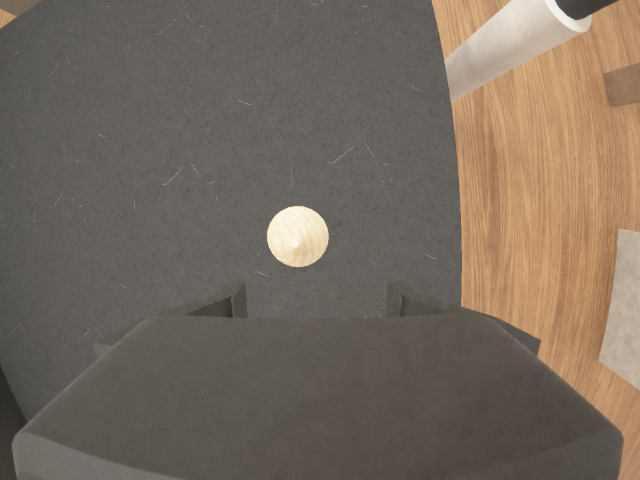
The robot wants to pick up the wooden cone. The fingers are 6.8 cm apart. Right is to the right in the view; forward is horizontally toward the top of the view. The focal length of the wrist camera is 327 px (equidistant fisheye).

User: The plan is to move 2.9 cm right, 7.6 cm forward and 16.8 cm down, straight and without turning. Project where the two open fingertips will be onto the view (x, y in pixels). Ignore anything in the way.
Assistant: (310, 162) and (380, 163)

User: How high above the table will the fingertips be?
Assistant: -1.3 cm

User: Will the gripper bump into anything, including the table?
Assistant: Yes

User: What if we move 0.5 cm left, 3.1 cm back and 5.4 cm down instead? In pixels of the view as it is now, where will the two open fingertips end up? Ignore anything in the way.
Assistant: (259, 315) and (360, 315)

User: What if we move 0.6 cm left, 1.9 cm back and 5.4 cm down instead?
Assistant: (255, 298) and (359, 298)

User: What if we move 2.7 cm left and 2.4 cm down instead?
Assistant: (208, 284) and (328, 285)

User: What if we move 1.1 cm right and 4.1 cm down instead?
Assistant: (278, 276) and (390, 275)

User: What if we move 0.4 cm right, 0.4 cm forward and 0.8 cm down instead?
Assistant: (257, 287) and (392, 286)

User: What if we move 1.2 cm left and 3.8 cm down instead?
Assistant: (240, 277) and (353, 277)

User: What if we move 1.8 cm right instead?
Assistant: (284, 300) and (422, 297)

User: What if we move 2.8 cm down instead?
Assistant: (256, 282) and (376, 282)
